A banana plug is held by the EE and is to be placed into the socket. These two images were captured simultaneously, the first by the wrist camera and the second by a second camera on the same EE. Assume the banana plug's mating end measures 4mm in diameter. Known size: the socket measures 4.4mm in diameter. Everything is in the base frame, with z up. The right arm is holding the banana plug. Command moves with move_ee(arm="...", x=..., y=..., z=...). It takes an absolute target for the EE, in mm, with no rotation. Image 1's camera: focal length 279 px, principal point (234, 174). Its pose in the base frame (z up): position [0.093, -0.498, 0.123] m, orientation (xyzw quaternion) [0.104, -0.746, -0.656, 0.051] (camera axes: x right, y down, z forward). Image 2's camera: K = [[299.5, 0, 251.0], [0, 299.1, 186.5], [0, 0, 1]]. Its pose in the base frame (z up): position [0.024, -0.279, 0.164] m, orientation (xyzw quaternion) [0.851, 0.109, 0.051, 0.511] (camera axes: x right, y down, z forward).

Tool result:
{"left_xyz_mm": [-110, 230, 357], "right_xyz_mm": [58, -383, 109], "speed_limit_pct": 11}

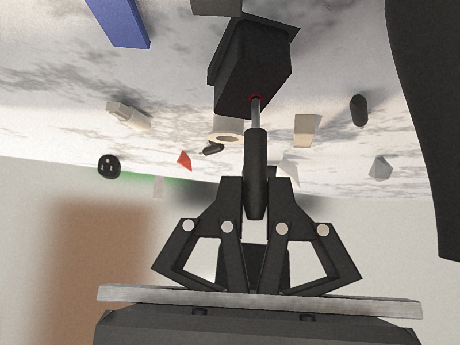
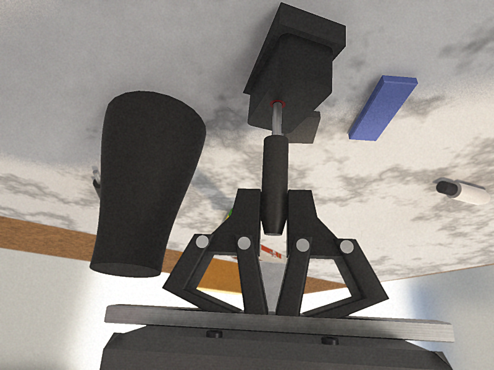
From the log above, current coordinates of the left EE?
[-110, 230, 357]
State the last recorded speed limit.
11%
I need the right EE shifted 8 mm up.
move_ee(arm="right", x=58, y=-383, z=117)
